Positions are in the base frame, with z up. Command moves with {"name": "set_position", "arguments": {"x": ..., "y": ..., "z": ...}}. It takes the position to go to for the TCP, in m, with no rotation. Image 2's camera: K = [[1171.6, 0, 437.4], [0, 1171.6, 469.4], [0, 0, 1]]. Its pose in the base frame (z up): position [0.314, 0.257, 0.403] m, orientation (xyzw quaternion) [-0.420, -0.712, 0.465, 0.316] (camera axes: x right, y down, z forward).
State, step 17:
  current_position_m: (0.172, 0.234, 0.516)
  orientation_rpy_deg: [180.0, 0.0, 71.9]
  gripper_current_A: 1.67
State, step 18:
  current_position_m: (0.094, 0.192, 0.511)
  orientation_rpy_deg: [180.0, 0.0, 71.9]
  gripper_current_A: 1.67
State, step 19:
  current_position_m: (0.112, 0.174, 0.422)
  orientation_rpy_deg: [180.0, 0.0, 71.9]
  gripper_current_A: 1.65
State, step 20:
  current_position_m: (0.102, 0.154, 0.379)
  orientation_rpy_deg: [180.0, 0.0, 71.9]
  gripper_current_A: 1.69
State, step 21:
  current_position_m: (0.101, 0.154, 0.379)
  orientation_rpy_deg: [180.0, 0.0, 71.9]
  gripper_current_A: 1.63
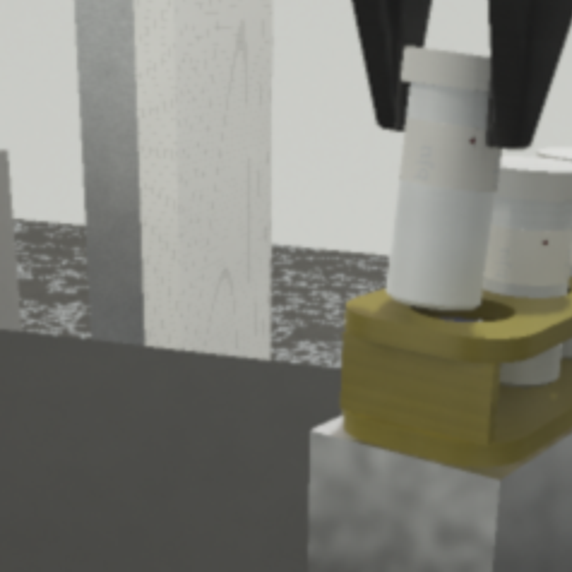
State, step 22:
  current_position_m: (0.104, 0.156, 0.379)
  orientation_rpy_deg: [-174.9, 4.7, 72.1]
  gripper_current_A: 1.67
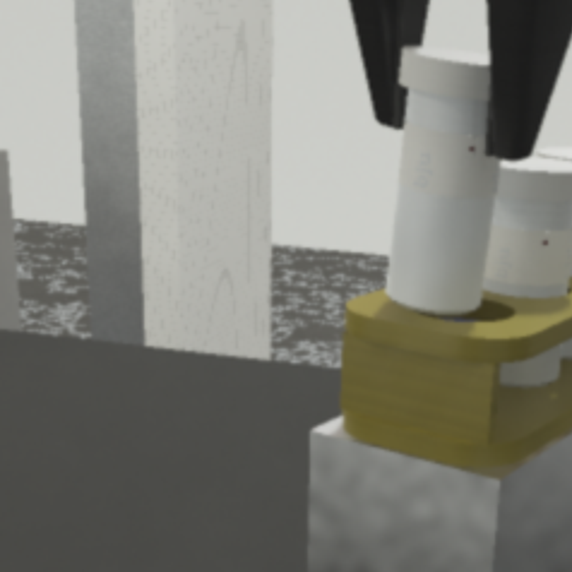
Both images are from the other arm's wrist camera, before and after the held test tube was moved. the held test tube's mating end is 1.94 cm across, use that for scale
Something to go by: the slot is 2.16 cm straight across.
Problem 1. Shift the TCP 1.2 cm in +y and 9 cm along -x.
{"name": "set_position", "arguments": {"x": 0.014, "y": 0.168, "z": 0.379}}
